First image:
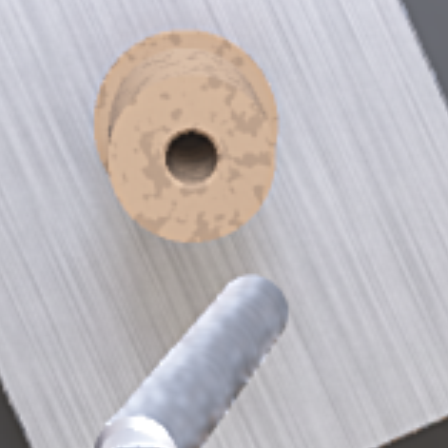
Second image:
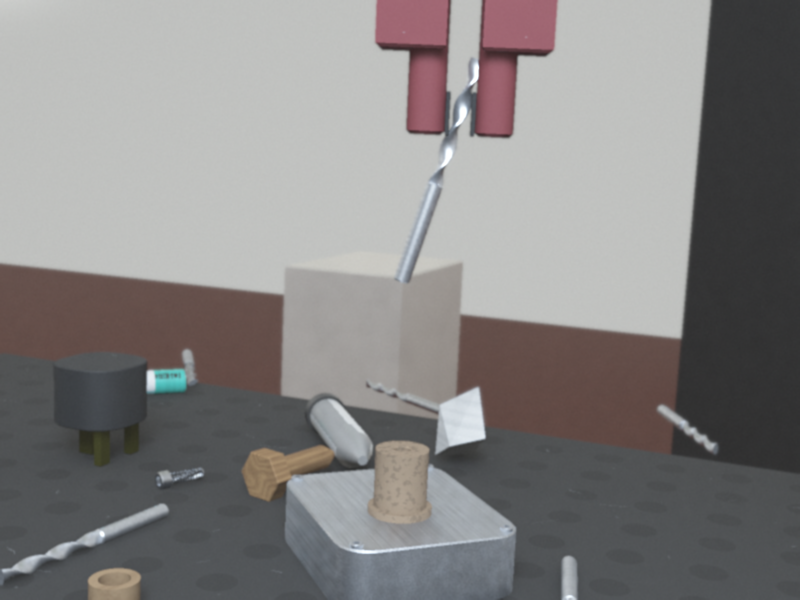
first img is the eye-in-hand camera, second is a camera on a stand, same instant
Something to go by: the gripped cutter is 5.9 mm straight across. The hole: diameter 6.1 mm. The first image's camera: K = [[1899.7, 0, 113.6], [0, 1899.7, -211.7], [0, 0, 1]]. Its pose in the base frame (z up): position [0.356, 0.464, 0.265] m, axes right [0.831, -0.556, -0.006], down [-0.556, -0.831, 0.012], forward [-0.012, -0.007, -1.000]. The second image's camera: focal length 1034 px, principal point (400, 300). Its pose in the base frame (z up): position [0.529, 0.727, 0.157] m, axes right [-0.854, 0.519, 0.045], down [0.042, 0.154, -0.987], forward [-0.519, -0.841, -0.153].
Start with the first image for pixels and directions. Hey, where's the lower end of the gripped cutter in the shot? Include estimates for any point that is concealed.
(255, 308)
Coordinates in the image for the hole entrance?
(191, 158)
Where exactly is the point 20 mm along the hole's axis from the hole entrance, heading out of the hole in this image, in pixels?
(198, 198)
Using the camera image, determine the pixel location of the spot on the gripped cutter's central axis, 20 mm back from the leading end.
(195, 385)
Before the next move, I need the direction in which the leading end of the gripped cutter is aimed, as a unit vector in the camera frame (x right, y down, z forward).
[0.29, -0.02, 0.96]
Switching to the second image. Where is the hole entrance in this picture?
(402, 448)
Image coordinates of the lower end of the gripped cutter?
(401, 281)
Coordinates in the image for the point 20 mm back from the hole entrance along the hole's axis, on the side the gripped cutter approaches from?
(405, 394)
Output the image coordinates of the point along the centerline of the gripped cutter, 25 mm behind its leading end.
(424, 214)
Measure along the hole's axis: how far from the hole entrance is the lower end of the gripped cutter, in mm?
60.9 mm
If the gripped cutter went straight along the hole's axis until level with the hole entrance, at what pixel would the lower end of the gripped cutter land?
(393, 448)
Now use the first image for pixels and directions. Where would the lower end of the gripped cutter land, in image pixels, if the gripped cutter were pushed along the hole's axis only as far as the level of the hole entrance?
(219, 157)
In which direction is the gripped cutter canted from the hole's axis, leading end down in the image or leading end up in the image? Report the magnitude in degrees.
0°
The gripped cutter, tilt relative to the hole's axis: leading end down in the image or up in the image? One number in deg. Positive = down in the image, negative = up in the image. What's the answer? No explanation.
0
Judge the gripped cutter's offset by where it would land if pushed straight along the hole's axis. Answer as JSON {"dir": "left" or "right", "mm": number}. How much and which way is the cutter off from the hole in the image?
{"dir": "right", "mm": 3.2}
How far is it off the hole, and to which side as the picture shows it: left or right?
3.2 mm to the right
